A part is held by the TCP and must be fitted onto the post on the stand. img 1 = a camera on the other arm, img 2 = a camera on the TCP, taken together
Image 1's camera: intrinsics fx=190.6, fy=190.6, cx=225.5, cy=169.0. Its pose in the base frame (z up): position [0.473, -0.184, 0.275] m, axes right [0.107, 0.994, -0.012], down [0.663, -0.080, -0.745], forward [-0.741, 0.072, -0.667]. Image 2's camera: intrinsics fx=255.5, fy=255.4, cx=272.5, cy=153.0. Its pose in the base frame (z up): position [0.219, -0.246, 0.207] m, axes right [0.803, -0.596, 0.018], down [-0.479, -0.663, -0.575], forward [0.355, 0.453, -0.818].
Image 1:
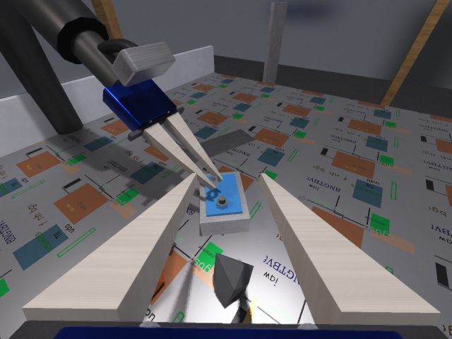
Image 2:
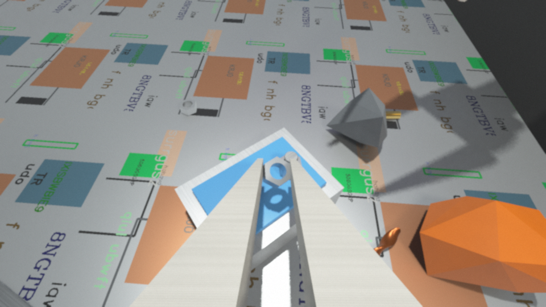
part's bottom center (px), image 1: [214, 183]
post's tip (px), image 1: [222, 197]
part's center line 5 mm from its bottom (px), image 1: [213, 181]
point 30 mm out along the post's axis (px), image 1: [221, 183]
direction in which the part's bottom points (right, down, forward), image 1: [0.35, 0.66, 0.66]
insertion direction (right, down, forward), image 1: [0.01, 0.74, 0.67]
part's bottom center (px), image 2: [274, 174]
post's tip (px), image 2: [291, 156]
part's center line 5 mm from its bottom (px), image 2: [276, 172]
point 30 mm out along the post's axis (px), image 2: [295, 128]
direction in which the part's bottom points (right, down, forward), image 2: [-0.23, 0.32, 0.92]
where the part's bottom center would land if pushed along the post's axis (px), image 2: [274, 181]
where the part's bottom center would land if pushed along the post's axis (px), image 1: [214, 187]
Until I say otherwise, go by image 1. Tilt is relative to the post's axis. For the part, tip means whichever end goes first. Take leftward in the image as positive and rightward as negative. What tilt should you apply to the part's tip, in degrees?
20.2°
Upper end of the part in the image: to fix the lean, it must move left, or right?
right
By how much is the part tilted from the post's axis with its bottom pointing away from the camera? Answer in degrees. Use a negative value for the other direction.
1.5
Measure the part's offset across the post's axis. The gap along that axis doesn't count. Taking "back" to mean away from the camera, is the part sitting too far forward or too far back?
too far back
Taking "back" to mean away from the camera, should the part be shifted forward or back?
forward
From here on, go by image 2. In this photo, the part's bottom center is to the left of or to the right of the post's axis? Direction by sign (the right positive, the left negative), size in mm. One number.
-9.9
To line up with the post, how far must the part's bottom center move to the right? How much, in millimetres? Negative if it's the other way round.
9.9
